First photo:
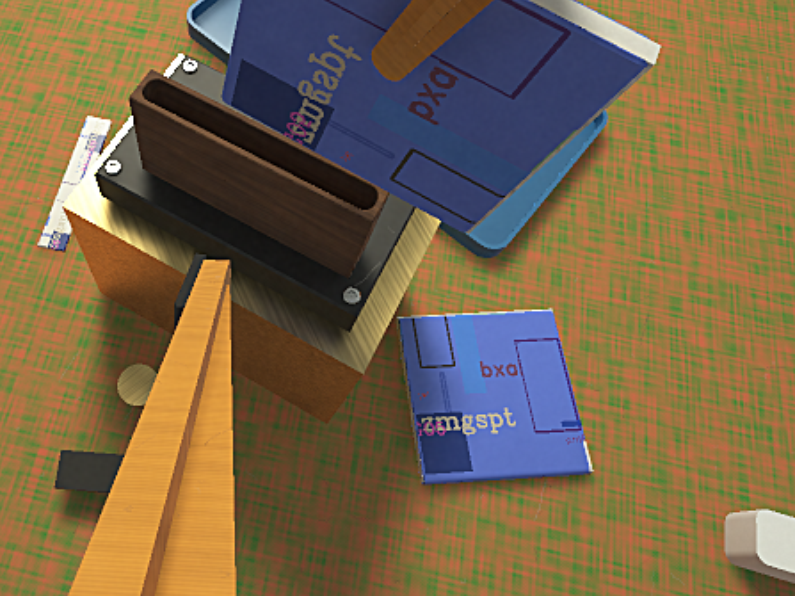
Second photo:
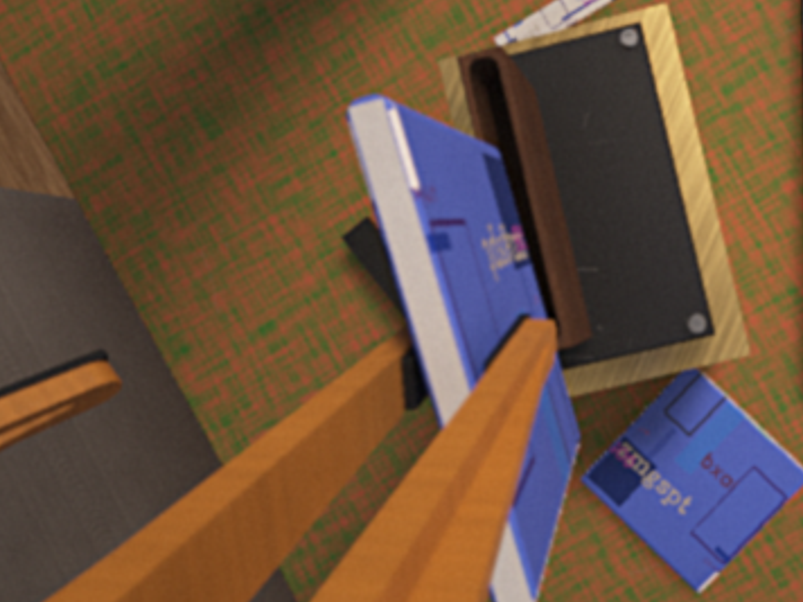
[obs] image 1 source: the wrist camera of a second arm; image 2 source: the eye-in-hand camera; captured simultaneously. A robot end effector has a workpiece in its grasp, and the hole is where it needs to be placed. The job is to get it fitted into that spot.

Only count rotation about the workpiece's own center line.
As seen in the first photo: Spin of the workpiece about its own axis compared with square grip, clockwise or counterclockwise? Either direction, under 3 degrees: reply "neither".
counterclockwise
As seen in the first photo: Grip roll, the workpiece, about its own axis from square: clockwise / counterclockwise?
counterclockwise
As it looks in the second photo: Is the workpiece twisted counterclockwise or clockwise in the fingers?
counterclockwise
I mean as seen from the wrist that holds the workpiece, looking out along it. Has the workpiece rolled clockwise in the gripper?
no
